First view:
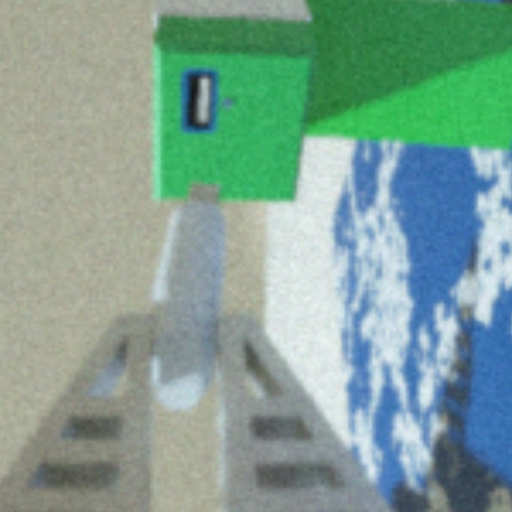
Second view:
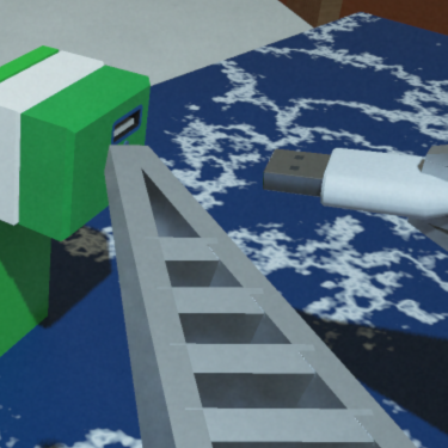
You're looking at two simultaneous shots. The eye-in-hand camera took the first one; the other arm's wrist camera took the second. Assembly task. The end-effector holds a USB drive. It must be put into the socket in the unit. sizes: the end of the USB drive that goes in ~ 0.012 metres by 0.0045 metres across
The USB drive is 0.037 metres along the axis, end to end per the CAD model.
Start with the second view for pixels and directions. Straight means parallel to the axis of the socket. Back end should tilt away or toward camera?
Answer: toward

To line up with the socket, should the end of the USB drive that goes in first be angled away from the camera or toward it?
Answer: away

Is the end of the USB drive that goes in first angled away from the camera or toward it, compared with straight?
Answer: toward

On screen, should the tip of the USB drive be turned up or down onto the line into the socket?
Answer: up

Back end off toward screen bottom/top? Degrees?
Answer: Toward screen top, 10.6°

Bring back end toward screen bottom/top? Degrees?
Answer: Toward screen bottom, 10.6°
